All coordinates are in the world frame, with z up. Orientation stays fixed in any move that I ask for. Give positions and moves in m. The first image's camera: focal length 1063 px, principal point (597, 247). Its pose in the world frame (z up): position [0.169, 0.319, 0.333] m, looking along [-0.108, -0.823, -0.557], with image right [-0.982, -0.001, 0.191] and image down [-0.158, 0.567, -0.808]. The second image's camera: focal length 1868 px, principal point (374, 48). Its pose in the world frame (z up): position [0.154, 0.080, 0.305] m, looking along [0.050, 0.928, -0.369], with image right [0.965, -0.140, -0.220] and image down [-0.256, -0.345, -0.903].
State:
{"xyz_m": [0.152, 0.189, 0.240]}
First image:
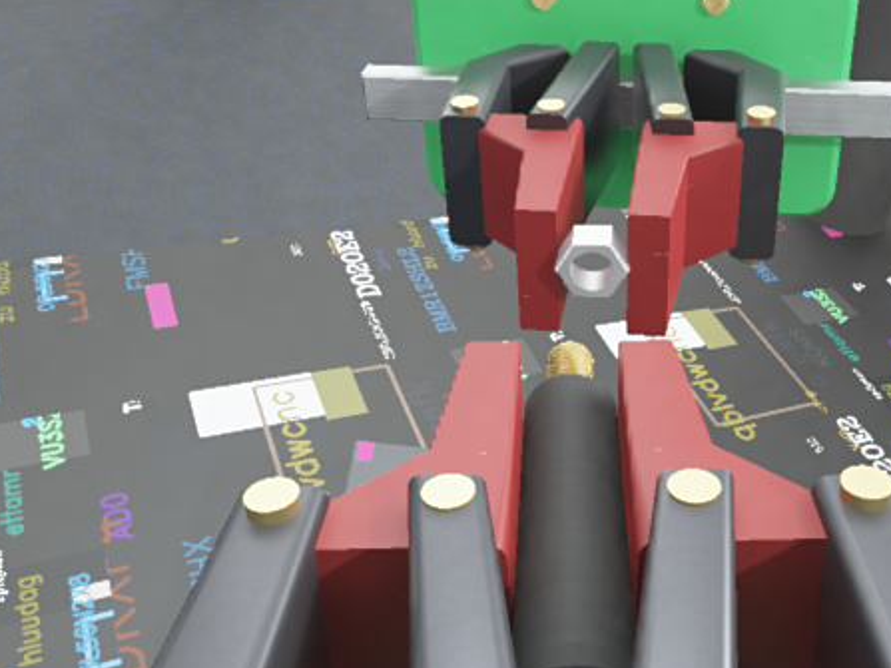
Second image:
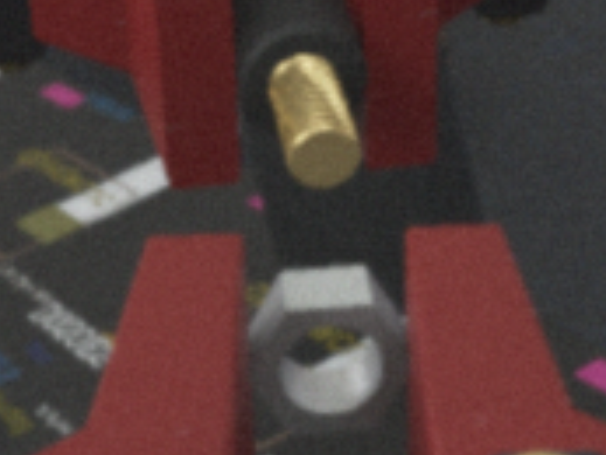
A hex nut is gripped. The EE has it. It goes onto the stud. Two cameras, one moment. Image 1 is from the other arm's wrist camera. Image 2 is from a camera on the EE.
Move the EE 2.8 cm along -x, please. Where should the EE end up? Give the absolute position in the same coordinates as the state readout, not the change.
[0.124, 0.189, 0.240]

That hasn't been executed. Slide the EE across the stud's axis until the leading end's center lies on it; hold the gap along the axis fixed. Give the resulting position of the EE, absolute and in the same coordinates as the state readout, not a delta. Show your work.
Now at [0.152, 0.189, 0.240]
Move by [0.003, 0.000, -0.002]
x: 0.152 + 0.003 = 0.155
y: 0.189 + 0.000 = 0.189
z: 0.240 - 0.002 = 0.238
Answer: [0.155, 0.189, 0.238]
